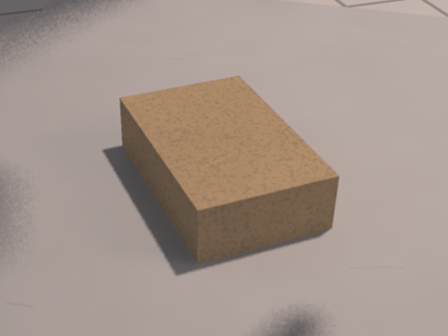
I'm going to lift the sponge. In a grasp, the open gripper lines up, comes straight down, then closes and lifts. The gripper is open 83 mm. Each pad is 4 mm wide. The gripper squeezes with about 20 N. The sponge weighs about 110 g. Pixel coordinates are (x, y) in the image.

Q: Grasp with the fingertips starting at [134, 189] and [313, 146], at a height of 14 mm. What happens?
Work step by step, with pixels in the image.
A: Way in: clear.
The fingers overlap it by 12 mm from their tips.
Width at the pads: 58 mm
Once gripped, the pads press on it head-on.
Weight: about 110 g
Center of mass: [220, 159], 8 mm horizontally from the middle of where it's gripped
The pads can hold that.
Answer: It's held firmly, and lifts cleanly.
